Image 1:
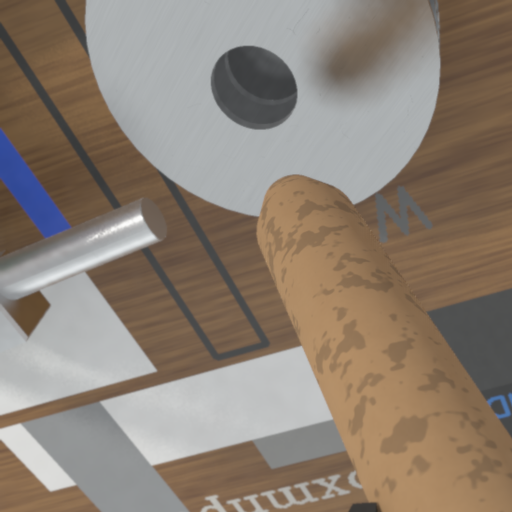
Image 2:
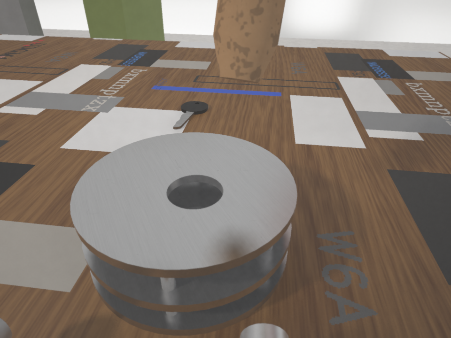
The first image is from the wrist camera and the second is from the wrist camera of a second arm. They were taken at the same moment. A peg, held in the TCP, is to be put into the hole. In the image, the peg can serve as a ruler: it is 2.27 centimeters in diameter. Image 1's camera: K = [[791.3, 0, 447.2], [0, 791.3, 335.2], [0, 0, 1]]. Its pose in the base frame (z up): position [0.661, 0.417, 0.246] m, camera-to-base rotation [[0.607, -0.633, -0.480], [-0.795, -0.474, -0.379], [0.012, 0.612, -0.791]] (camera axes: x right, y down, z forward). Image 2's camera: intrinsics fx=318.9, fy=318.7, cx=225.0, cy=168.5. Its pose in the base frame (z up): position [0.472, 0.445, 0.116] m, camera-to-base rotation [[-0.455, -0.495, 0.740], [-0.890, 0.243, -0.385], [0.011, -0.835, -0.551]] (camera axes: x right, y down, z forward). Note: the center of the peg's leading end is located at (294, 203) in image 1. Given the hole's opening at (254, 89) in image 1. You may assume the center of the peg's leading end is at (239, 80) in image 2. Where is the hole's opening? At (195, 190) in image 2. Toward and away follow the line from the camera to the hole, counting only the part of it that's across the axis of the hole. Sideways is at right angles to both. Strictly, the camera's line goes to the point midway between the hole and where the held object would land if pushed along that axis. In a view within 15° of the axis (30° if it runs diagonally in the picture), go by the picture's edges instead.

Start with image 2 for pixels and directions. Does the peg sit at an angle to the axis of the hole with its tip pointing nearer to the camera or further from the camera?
Nearer
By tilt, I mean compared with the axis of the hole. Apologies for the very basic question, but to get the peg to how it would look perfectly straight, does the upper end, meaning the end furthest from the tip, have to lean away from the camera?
No
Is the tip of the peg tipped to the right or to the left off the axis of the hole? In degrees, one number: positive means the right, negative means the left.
-8
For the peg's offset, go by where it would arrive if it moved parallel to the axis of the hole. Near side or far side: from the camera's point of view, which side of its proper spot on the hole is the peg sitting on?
Far side
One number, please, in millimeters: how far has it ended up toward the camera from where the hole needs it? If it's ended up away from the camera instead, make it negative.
-8.4 mm
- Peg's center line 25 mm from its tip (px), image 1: (321, 253)
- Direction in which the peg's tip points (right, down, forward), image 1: [-0.38, -0.55, 0.75]
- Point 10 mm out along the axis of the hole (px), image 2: (194, 170)
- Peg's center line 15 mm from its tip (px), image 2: (246, 35)
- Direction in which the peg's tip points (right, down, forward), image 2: [-0.14, 0.96, 0.23]
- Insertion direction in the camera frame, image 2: [-0.01, 0.83, 0.55]
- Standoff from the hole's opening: 42.9 mm
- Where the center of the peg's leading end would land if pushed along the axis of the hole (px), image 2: (235, 178)
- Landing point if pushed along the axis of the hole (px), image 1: (315, 129)
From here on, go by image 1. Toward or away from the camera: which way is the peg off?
Away from the camera
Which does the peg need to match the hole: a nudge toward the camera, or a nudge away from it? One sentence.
It needs a nudge toward the camera.
